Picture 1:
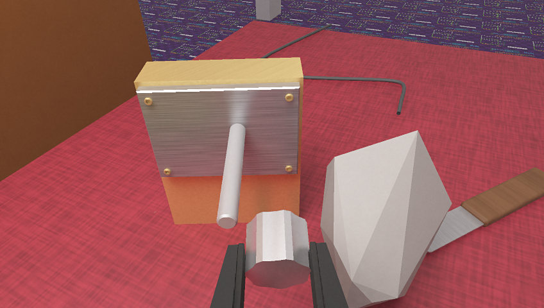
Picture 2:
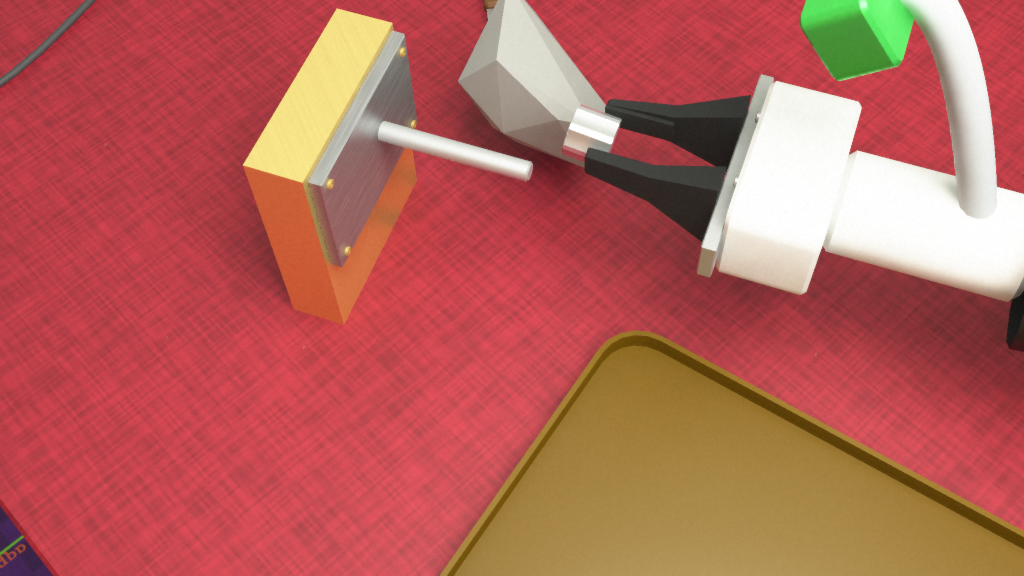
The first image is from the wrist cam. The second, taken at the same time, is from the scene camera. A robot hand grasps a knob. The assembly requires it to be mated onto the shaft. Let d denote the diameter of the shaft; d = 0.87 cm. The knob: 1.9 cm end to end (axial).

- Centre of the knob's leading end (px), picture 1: [276, 226]
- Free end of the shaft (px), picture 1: [226, 222]
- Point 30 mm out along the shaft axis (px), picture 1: [219, 289]
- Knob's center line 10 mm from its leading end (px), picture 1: [277, 251]
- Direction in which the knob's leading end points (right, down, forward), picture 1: [-0.02, -0.73, 0.68]
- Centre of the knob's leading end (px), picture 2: [570, 128]
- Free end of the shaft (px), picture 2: [530, 172]
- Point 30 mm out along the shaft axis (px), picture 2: [598, 191]
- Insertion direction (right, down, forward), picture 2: [-0.94, -0.28, 0.20]
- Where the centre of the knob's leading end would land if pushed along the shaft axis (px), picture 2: [546, 121]
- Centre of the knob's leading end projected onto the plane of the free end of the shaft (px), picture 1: [276, 205]
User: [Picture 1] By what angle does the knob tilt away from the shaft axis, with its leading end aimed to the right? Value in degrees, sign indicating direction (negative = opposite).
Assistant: -1
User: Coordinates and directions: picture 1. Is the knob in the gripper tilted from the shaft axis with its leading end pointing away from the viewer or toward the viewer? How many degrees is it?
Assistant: 9 deg toward
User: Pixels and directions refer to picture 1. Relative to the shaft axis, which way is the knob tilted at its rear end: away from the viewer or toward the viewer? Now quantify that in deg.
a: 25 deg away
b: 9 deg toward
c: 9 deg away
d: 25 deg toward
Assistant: c
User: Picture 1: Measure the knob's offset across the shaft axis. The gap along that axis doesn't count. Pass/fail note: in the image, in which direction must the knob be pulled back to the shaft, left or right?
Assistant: Left
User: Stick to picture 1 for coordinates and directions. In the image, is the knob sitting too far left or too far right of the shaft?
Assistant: Right
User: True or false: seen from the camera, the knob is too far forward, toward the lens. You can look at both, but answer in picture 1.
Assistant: True
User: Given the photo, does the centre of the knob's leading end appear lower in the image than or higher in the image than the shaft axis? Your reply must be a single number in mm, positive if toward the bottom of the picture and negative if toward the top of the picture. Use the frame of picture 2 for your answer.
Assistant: -22.0
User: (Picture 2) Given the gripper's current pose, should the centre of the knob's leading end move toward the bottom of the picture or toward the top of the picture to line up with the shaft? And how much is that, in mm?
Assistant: 22.0 mm down
